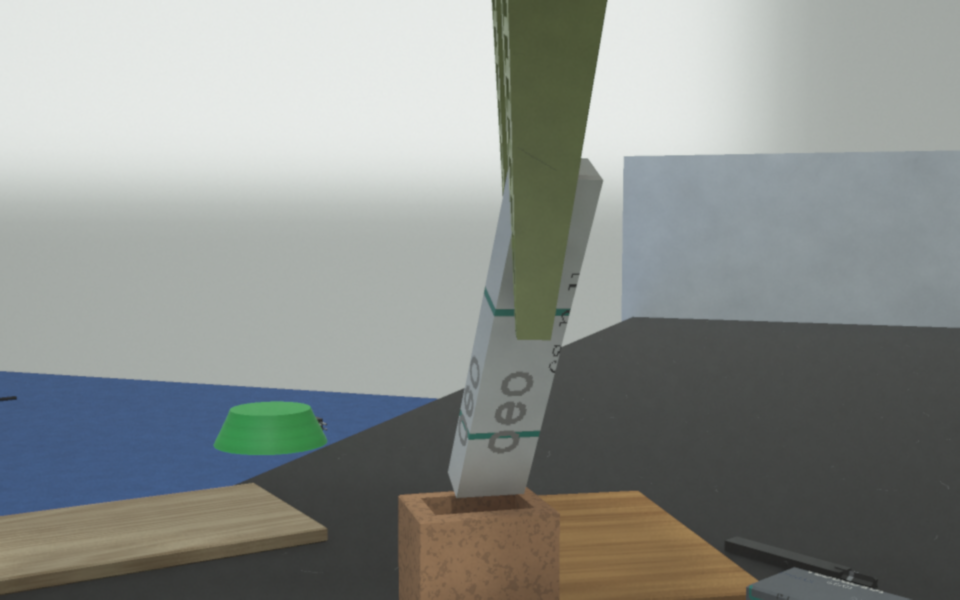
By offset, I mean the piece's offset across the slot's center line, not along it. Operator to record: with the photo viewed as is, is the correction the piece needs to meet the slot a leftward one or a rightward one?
Leftward
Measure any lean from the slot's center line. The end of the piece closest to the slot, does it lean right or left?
It leans left.
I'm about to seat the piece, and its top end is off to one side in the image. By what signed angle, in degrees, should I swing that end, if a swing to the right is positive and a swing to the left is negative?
-9°
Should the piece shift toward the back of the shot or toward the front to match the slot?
Toward the front
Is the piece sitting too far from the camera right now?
Yes
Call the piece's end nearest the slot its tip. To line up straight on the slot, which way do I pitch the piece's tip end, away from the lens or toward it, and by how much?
Toward the lens, 29°
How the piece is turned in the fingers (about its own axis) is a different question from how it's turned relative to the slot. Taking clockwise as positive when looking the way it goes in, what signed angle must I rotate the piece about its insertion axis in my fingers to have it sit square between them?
15°
